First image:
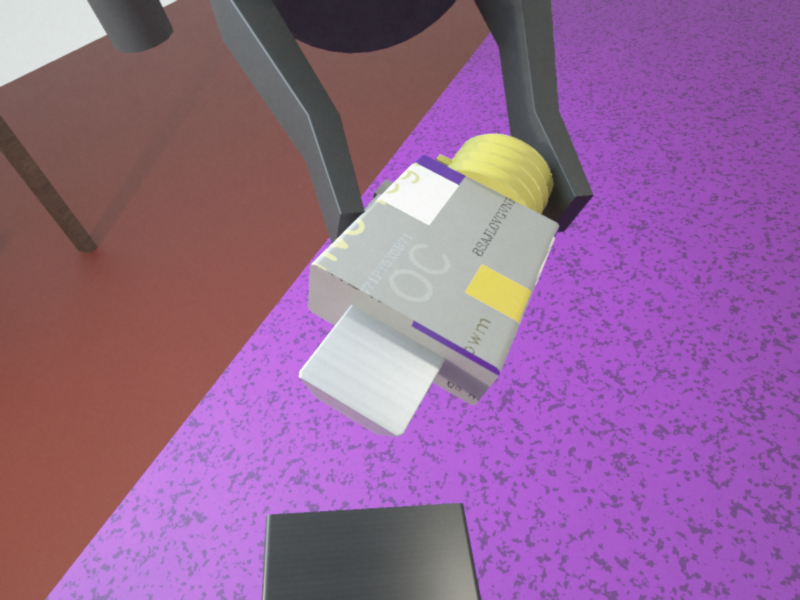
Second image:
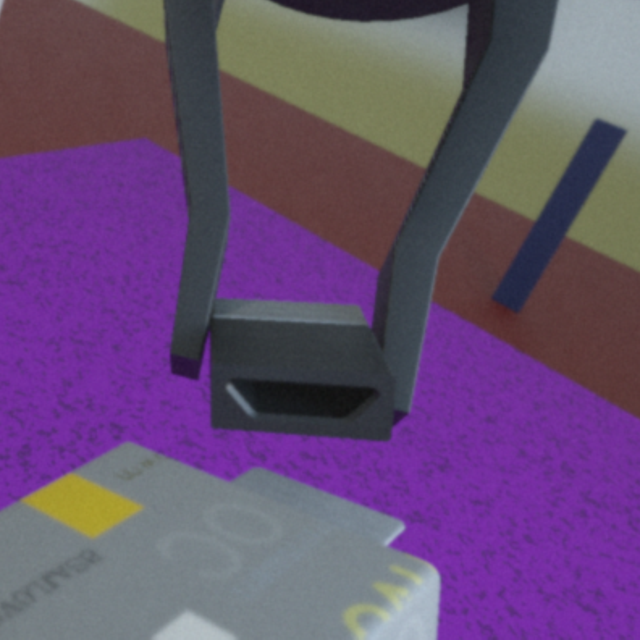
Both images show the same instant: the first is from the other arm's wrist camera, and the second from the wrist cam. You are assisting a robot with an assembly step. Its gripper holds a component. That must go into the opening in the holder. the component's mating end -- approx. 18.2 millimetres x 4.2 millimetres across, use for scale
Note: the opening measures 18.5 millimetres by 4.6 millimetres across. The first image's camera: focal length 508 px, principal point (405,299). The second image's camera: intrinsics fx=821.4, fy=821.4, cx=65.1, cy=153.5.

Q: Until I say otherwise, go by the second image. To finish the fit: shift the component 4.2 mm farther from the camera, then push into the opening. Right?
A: Not yet. That move goes the wrong way. Tilt the component's rear end 31° right and 17° farther from the camera, pivoting on its tip. Move the component 4.2 mm closer to the camera. Then push it straight in.
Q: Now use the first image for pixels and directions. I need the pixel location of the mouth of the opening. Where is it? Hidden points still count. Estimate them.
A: (364,521)
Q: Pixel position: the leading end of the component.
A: (346,411)
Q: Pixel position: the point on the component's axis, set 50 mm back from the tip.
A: (475,217)
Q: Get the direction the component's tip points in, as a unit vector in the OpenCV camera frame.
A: [-0.47, 0.68, -0.57]
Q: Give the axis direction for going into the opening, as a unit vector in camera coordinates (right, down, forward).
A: [0.12, 0.77, -0.63]
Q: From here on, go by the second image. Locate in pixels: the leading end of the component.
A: (325,509)
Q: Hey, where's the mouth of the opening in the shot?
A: (300,402)
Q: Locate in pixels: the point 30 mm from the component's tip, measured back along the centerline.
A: (168,630)
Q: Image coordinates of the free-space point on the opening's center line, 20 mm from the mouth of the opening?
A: (322,490)
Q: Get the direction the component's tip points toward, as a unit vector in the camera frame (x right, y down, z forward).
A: [0.69, -0.04, 0.73]
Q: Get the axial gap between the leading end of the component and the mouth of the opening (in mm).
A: 17.3 mm
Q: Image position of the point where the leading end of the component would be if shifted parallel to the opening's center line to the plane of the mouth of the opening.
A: (306,431)
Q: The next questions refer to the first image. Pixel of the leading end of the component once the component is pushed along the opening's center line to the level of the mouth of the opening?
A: (352,531)
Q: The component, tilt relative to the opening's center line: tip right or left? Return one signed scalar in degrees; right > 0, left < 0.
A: -35
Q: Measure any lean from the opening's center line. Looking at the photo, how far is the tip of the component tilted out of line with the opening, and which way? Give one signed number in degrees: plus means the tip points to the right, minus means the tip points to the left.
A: -35°
